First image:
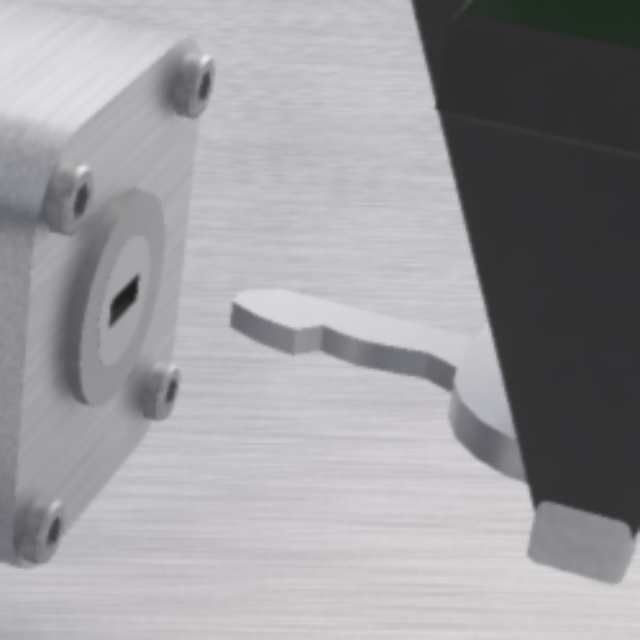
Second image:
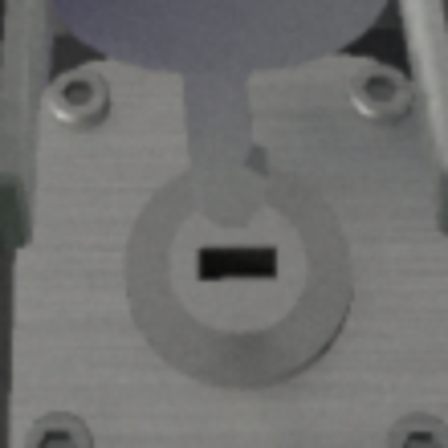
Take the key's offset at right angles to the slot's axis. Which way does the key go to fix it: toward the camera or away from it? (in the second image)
Away from the camera, 2.1 mm.
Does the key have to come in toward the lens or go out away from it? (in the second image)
out
